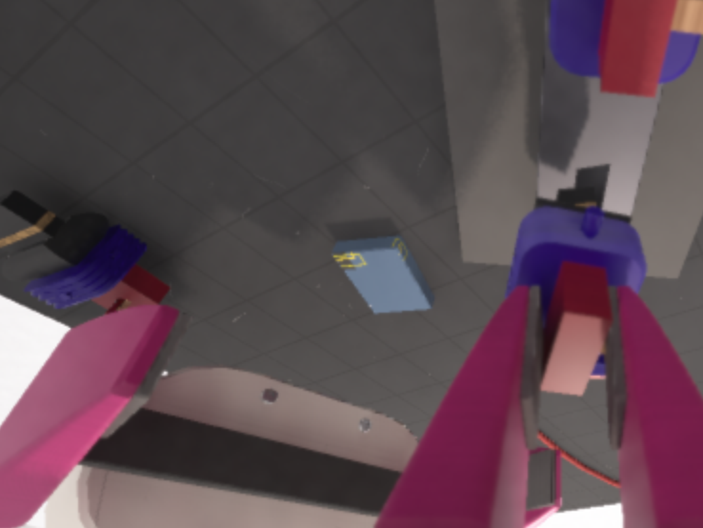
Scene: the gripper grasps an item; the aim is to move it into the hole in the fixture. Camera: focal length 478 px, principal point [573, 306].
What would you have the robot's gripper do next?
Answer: Swing the item's rear end 3° left and 9° away from the camera, pivoting on its tip. Turn it 8° counterclockwise, as seen from its rear end. Shift the item 7 mm right and 1 mm away from the camera. Then push it straight in.
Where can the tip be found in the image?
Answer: [566, 218]
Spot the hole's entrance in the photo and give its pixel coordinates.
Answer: [588, 195]
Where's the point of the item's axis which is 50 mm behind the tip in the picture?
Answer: [573, 337]
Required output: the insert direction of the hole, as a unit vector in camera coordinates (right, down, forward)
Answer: [0.01, -0.77, 0.64]
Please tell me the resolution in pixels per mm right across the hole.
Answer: 3.2
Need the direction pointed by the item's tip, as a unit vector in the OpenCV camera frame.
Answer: [-0.04, -0.66, 0.75]
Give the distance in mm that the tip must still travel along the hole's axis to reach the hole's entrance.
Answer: 13 mm
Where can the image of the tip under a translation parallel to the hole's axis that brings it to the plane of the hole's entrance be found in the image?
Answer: [567, 192]
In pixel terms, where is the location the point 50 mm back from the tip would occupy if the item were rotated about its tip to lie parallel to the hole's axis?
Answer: [562, 359]
